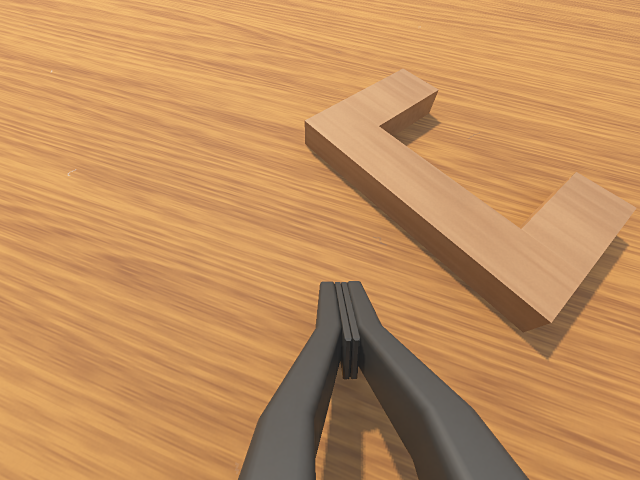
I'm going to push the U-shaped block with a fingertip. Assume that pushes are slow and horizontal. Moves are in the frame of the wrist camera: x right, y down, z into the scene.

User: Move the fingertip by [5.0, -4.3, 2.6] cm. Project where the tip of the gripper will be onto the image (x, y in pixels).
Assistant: [454, 184]

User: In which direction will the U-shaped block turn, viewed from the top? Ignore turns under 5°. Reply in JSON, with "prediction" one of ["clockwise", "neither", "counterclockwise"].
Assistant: {"prediction": "counterclockwise"}
